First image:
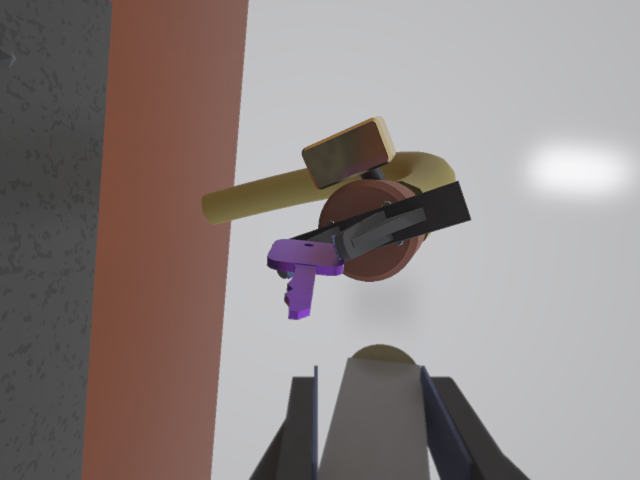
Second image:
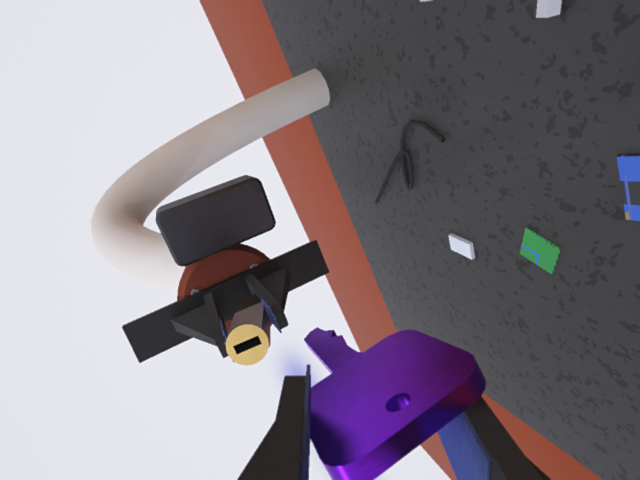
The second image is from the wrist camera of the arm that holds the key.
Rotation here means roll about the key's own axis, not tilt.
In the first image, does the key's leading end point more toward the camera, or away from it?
toward

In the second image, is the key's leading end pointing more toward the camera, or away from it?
away

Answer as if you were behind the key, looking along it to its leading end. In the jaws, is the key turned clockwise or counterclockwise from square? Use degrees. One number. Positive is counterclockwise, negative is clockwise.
29
